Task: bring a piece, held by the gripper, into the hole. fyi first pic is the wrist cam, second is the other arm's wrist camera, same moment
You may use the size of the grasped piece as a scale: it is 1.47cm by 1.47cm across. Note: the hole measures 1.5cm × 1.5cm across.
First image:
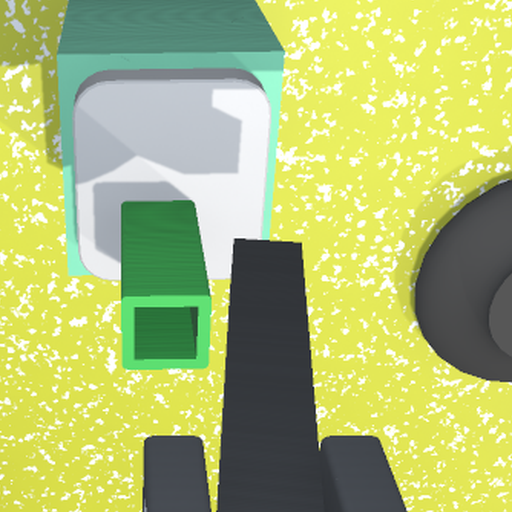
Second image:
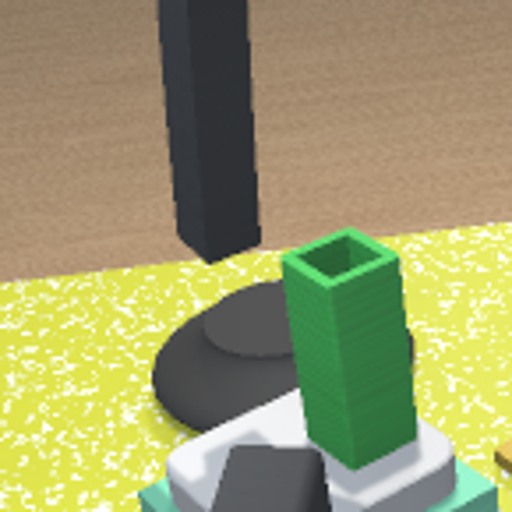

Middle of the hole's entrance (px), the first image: (165, 333)
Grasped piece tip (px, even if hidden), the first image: (264, 266)
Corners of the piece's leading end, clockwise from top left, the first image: (238, 240), (296, 244), (290, 292), (234, 289)
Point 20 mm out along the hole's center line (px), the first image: (170, 384)
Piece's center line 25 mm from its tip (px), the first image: (265, 328)
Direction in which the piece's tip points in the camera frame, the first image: [0.14, -0.51, 0.85]
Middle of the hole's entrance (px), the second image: (339, 256)
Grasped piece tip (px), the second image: (219, 243)
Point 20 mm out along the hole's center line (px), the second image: (329, 178)
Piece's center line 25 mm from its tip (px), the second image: (212, 152)
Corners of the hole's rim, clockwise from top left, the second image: (295, 256), (347, 234), (383, 255), (330, 279)
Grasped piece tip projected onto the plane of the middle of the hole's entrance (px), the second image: (221, 253)
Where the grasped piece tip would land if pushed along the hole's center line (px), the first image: (263, 261)

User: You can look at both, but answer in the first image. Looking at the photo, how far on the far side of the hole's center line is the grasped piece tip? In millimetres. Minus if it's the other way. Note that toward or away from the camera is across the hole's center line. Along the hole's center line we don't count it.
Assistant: -15

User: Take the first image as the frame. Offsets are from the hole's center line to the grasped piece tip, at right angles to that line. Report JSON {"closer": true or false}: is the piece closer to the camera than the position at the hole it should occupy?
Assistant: {"closer": true}

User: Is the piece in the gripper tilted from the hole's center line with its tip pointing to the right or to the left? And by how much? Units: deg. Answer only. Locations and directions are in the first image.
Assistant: Right, 8 degrees

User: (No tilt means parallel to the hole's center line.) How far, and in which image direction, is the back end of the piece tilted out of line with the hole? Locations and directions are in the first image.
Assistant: 8° to the left

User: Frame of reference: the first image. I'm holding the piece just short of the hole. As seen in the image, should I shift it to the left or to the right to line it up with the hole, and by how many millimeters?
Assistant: To the left, 25 mm
